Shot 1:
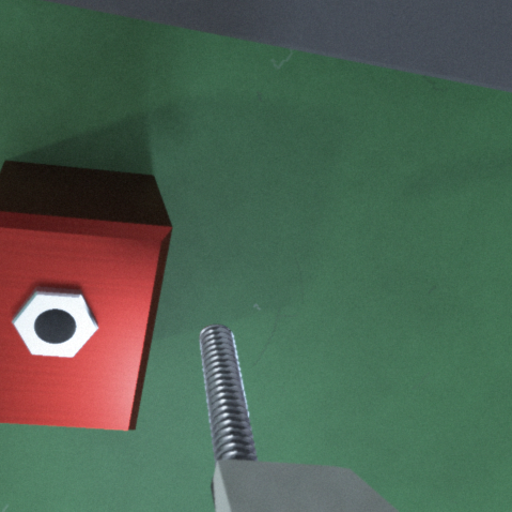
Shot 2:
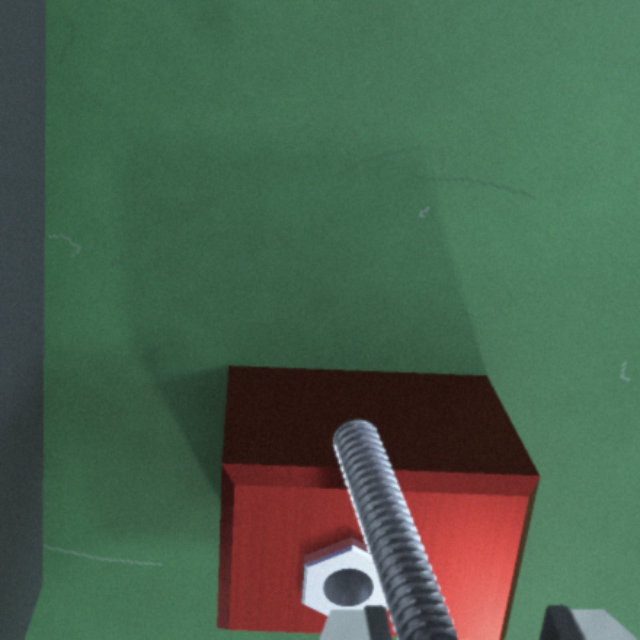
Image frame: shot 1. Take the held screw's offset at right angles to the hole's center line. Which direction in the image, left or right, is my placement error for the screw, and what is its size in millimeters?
Right, 28 mm
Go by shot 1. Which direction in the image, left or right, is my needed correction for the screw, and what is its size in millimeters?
Left, 28 mm
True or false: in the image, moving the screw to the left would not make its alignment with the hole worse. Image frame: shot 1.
True
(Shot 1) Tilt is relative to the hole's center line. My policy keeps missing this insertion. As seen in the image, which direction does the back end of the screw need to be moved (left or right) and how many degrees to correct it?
Right, 7 degrees
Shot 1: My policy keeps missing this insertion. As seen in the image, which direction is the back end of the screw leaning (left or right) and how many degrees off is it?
Left, 7 degrees
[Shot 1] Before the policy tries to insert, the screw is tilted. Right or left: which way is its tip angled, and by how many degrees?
Right, 7 degrees
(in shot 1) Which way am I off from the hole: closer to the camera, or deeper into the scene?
Deeper into the scene.
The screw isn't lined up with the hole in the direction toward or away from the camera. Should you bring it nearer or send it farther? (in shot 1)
Nearer
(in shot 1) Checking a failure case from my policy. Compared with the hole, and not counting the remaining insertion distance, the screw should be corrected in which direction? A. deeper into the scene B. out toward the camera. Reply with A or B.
B
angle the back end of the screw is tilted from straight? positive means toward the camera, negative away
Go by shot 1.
-7°
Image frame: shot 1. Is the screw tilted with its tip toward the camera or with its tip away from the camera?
It's tilted 7° with its tip toward the camera.
